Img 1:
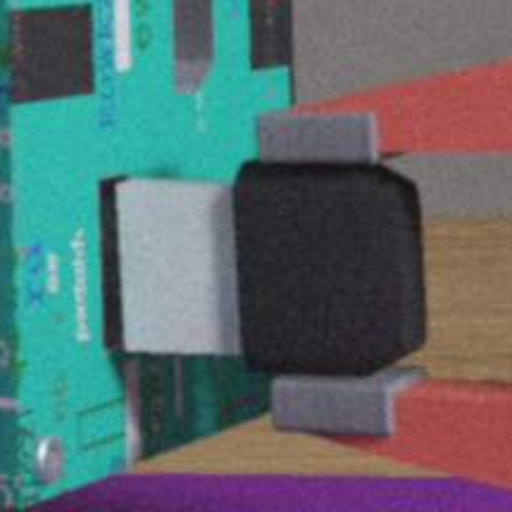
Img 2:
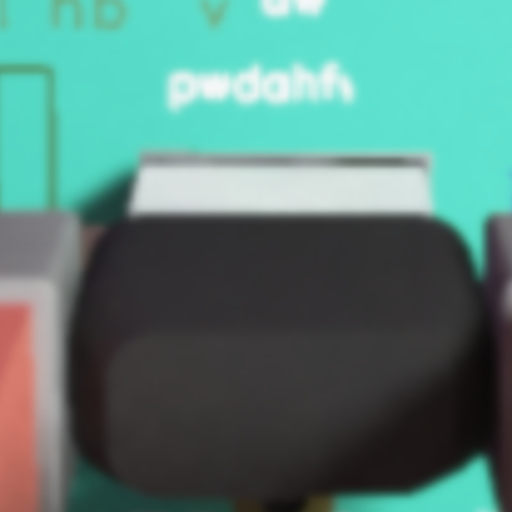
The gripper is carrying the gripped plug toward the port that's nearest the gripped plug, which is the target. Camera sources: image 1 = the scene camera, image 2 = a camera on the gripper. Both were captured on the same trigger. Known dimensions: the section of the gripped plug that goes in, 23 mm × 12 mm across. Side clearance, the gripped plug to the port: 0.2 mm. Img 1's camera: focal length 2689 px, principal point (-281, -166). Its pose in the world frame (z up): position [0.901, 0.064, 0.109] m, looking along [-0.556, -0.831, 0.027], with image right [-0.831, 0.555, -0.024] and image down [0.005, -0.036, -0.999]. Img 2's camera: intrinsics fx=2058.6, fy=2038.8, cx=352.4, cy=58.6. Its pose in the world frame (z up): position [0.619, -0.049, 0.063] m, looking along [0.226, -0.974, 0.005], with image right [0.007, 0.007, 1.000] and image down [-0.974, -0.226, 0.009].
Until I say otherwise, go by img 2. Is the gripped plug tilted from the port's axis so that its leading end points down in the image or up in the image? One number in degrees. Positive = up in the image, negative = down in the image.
6

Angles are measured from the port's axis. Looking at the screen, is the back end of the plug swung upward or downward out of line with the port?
downward

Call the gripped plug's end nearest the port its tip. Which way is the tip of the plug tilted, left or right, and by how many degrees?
Left, 2 degrees

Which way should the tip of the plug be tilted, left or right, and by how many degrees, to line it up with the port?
Right, 2 degrees

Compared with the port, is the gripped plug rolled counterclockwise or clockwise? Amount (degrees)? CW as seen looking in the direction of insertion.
0°
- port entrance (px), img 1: (122, 259)
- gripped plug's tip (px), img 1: (136, 261)
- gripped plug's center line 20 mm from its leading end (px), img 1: (274, 264)
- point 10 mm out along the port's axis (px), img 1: (187, 263)
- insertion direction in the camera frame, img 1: [-0.80, 0.04, 0.60]
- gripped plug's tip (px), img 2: (281, 235)
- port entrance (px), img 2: (285, 230)
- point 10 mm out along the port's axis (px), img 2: (281, 254)
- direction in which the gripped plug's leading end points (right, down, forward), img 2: [-0.03, -0.22, 0.98]
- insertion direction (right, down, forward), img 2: [0.00, -0.11, 0.99]
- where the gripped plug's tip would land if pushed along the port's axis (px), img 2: (282, 230)
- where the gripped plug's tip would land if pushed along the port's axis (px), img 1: (122, 260)
